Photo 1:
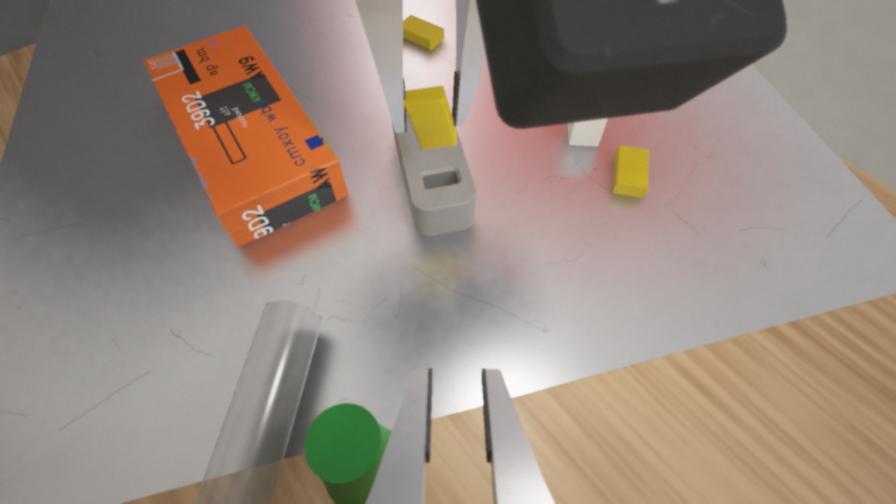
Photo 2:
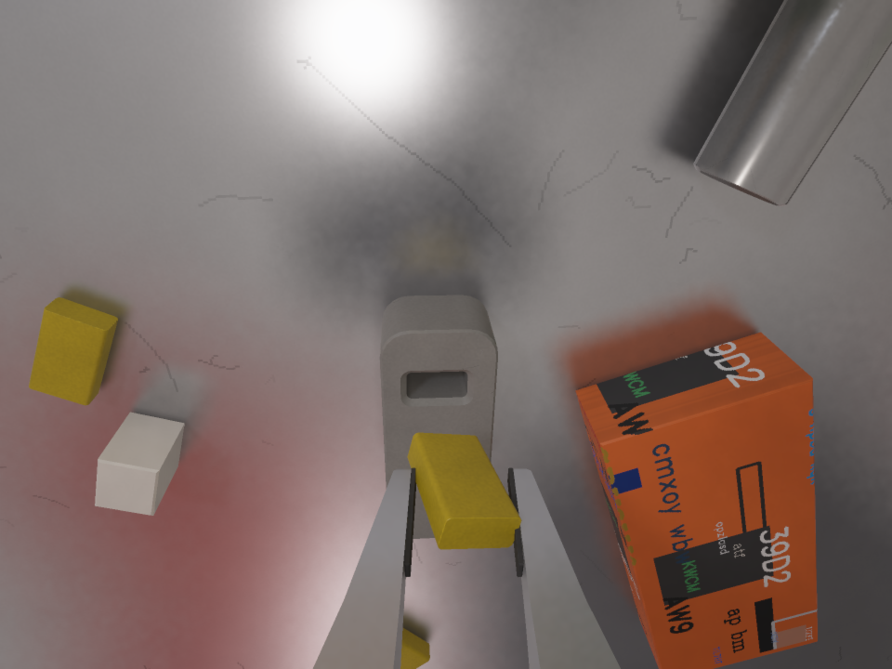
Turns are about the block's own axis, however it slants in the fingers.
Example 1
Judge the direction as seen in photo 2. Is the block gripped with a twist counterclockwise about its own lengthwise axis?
No
